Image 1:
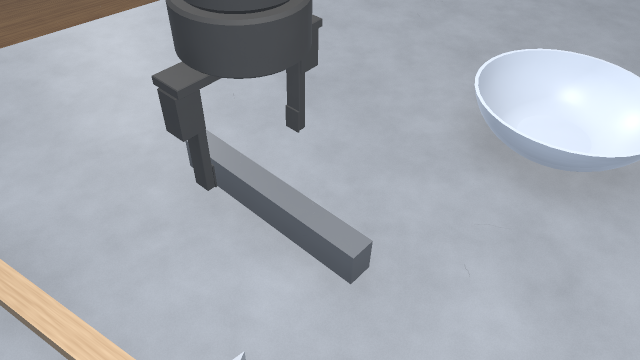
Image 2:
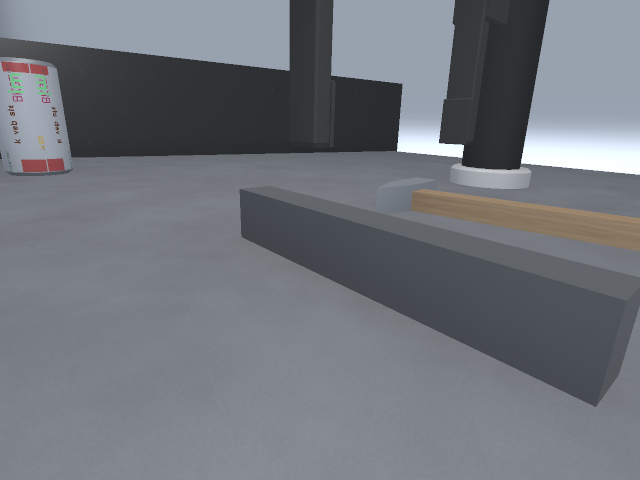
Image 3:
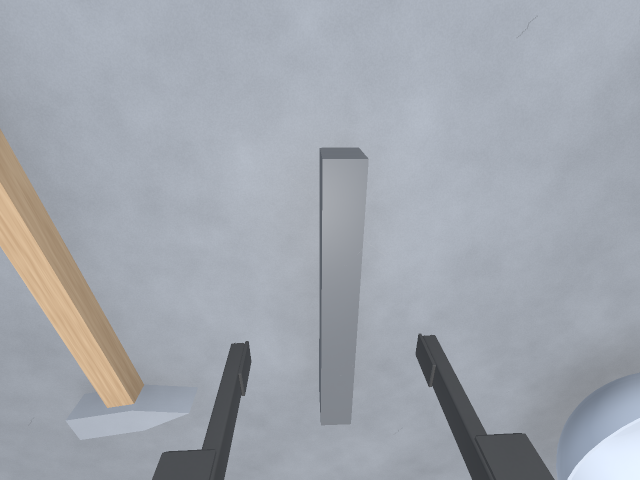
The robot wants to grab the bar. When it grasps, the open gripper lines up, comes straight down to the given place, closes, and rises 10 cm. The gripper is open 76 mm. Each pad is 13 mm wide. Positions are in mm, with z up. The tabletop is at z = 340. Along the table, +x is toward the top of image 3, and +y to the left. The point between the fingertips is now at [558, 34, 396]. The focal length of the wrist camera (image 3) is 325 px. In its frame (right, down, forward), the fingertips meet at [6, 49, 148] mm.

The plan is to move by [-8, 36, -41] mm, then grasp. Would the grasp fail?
Yes.
